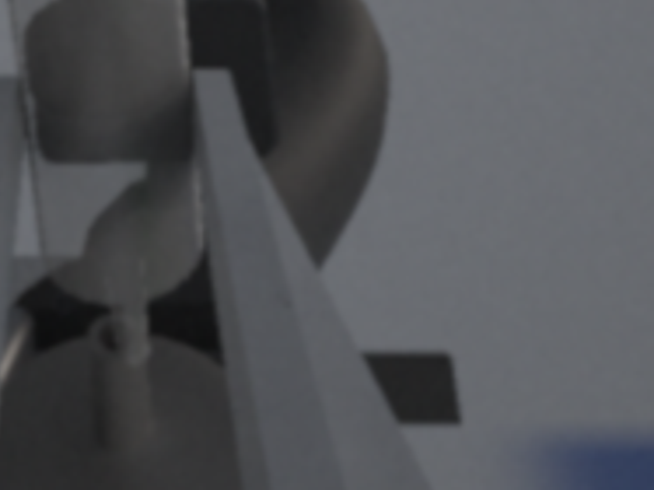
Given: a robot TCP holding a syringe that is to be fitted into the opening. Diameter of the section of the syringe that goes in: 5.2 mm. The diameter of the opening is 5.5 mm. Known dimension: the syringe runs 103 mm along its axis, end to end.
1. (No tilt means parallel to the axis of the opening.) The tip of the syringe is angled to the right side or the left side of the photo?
It is angled to the right side.
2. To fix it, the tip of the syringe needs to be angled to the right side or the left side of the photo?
It needs to be angled to the left side.
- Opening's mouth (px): (117, 335)
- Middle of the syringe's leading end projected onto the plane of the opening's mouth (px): (134, 378)
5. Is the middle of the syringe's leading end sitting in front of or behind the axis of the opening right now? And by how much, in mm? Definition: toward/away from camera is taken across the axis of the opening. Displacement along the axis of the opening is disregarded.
7 mm in front
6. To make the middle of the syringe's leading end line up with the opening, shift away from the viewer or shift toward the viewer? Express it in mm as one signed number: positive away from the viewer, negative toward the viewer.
7
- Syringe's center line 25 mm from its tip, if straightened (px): (127, 190)
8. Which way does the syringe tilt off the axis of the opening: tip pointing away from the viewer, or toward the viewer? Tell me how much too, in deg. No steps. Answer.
1° away
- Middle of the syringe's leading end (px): (133, 352)
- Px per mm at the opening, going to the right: 6.9
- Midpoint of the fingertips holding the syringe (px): (107, 97)
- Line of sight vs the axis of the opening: 47°
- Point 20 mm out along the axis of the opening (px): (112, 214)
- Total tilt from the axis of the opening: 4°
